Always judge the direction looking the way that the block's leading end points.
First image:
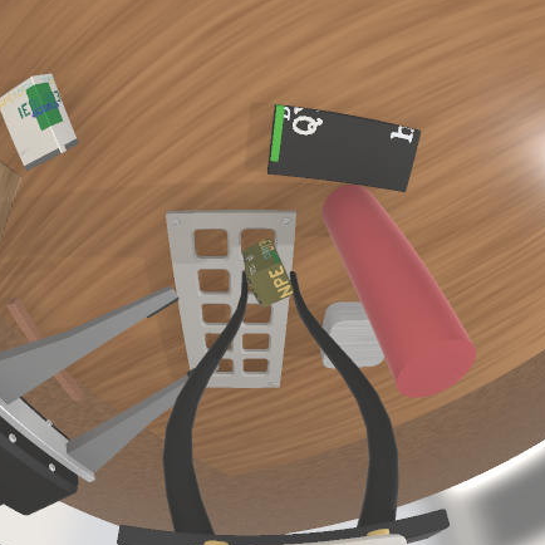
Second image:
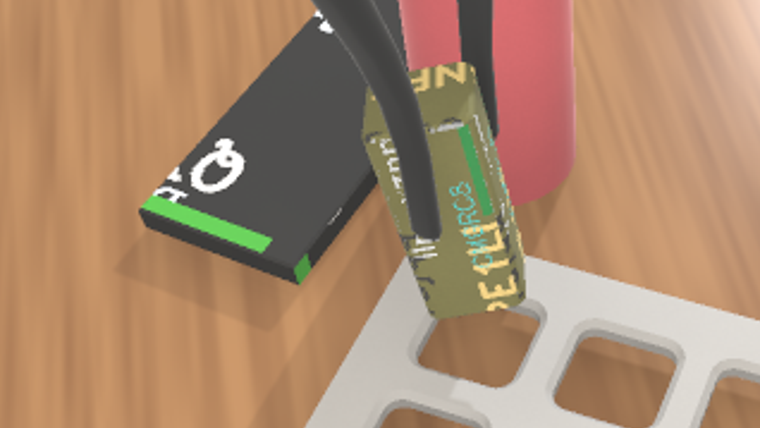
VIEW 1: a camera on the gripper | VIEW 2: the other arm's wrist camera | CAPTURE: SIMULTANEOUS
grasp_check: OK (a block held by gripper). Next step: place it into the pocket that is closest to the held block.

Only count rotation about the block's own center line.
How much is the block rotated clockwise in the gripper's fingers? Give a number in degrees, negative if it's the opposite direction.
-25
